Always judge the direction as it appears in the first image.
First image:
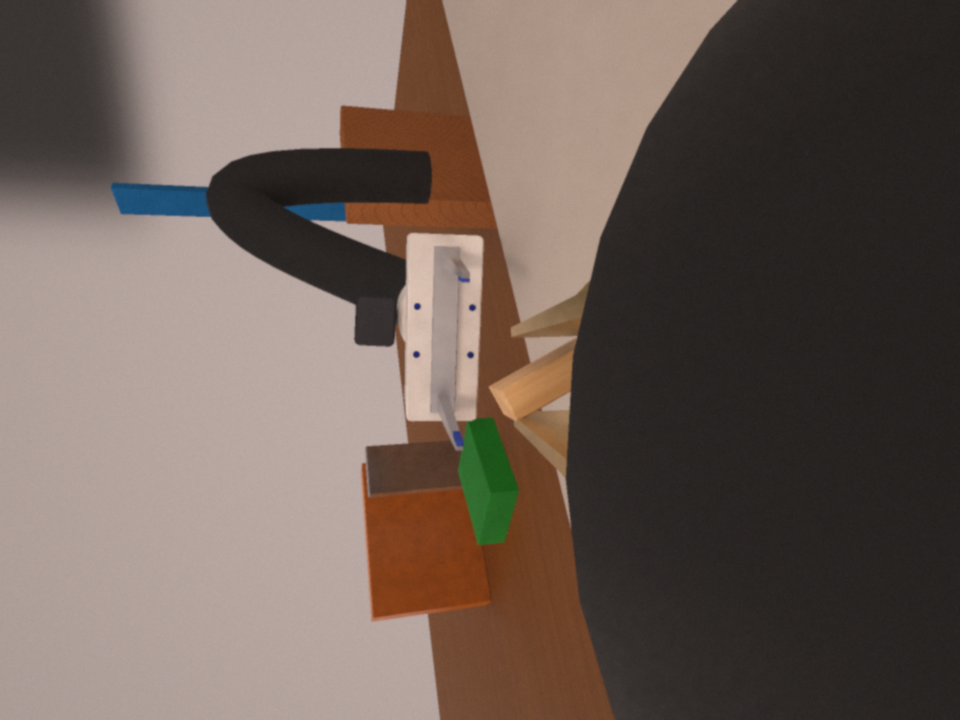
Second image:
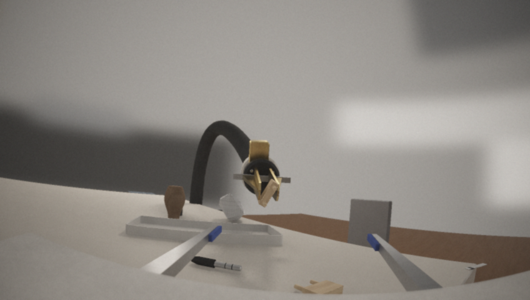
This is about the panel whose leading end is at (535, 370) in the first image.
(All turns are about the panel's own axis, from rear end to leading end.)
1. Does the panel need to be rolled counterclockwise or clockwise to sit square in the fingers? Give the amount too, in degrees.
27° clockwise
